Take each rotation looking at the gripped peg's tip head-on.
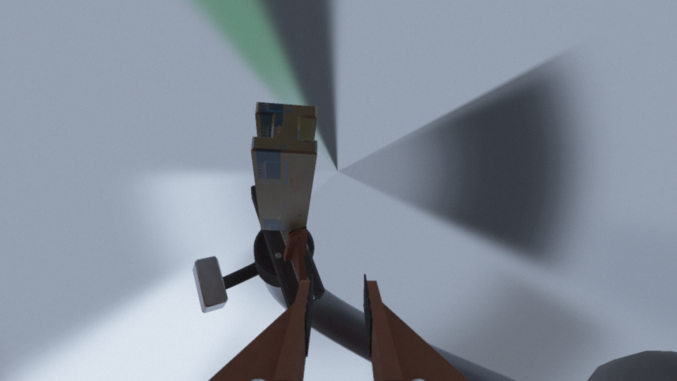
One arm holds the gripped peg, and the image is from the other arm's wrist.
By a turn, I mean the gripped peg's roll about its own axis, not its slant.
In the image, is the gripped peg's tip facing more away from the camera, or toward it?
toward
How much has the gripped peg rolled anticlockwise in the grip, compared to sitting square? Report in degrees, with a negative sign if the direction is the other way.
-21
